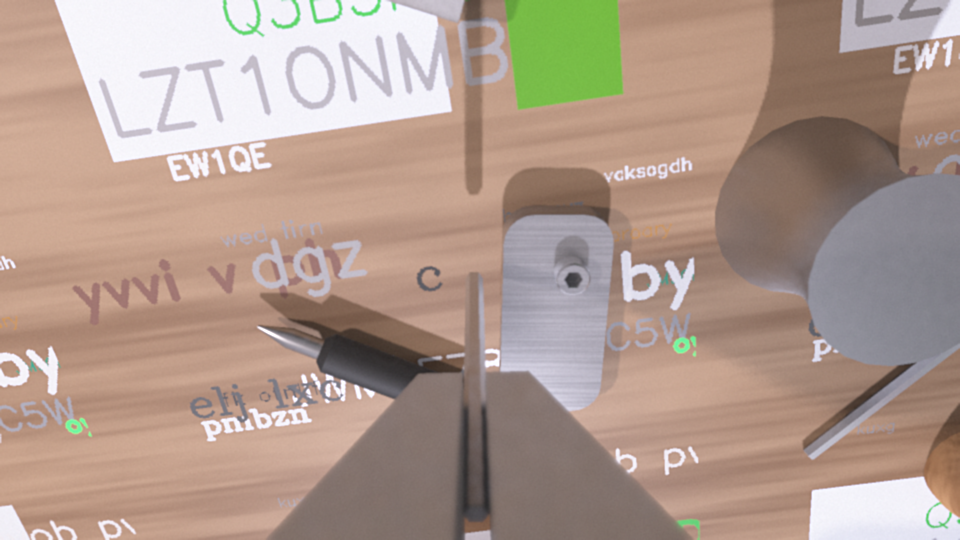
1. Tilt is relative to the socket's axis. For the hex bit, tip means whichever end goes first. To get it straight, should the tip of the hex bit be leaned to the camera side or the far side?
Lean it 6° to the far side.

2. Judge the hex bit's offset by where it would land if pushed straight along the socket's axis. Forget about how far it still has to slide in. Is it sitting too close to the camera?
Yes

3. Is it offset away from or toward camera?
Toward

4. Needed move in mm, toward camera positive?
-6 mm

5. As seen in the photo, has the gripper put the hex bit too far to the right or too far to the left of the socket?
It has put it too far to the left.

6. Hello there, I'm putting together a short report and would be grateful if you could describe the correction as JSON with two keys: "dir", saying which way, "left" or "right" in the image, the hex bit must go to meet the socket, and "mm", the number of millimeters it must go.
{"dir": "right", "mm": 21}
